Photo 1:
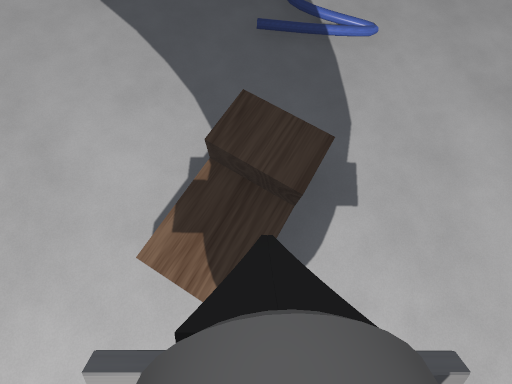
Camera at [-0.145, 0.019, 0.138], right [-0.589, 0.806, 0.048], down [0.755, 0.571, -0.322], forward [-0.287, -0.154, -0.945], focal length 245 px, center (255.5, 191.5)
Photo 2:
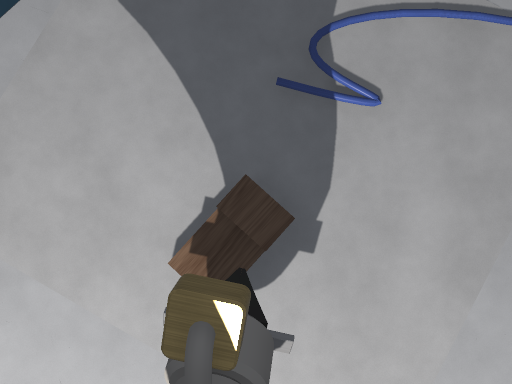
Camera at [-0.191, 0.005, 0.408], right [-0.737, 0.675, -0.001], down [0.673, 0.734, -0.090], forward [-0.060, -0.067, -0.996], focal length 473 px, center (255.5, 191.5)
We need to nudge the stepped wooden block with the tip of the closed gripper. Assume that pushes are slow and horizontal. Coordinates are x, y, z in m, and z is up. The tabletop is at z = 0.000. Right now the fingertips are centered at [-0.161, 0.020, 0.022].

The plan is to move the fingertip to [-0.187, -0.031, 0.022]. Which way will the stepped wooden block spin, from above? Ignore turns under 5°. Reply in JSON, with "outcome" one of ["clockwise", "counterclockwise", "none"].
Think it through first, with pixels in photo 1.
The push goes from [265, 248] to [216, 148].
In photo 1, it goes mostly up.
The center of mass is at [247, 189]. Projected to the push's height, it's at [247, 183].
The push's line passes left of the center of mass.
Pushing up, left of the center of mass, turns it clockwise.
Answer: {"outcome": "clockwise"}

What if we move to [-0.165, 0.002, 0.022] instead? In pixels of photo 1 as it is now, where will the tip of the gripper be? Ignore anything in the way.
[240, 217]
